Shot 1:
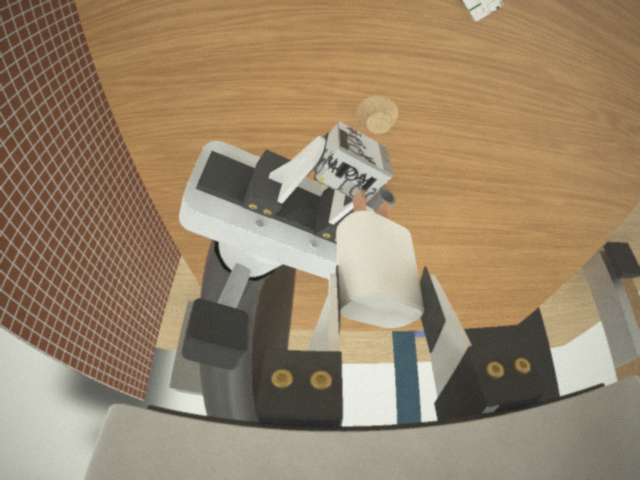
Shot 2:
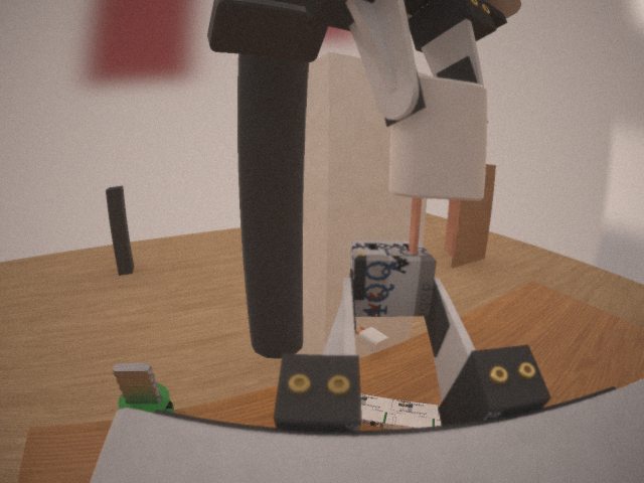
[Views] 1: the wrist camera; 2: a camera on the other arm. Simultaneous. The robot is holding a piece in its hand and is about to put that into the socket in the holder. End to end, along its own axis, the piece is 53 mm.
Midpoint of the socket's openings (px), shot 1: x=356, y=177
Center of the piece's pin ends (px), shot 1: x=370, y=199
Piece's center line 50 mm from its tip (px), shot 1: x=381, y=305
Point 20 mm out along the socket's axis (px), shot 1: x=359, y=213
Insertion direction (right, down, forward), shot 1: [0.03, -0.78, 0.62]
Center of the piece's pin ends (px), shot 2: x=431, y=252
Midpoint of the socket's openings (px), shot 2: x=391, y=246
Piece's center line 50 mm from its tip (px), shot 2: x=439, y=95
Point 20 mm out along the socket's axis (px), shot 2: x=394, y=187
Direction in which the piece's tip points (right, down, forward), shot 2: [0.00, 0.96, 0.27]
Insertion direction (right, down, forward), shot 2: [0.00, 0.96, 0.28]
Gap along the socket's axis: 0.2 mm
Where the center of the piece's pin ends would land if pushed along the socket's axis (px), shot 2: x=431, y=253
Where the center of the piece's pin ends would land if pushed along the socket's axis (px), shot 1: x=370, y=199

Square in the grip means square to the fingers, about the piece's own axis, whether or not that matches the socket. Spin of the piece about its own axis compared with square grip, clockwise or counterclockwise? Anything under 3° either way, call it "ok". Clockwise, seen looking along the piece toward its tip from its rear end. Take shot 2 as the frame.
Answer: Clockwise

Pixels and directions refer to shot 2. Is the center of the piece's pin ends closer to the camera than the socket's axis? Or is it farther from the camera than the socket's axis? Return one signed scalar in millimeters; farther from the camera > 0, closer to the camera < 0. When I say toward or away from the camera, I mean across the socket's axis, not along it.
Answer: -3.4

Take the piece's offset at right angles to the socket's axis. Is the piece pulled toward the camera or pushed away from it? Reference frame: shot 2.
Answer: pulled

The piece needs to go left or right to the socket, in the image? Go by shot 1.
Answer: Left
